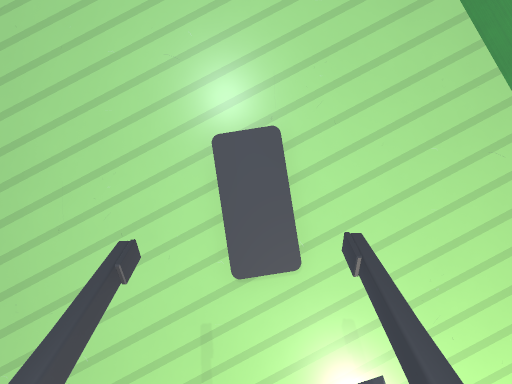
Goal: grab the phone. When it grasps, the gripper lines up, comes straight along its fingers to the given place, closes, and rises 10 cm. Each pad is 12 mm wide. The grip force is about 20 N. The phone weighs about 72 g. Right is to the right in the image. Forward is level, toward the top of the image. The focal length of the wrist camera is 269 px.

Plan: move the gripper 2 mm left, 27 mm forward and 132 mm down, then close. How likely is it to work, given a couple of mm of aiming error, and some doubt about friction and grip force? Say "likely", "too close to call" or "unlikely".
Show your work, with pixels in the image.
Open fingertips: (195, 198) and (298, 194)
Their height above the table: 7 mm
Way in: clear.
The fingers overlap it by 5 mm from their tips.
Width at the pads: 71 mm
Once gripped, the pads press on it about 10° from head-on.
Weight: about 72 g
Center of mass: (256, 201)
The pads can hold that.
Answer: likely
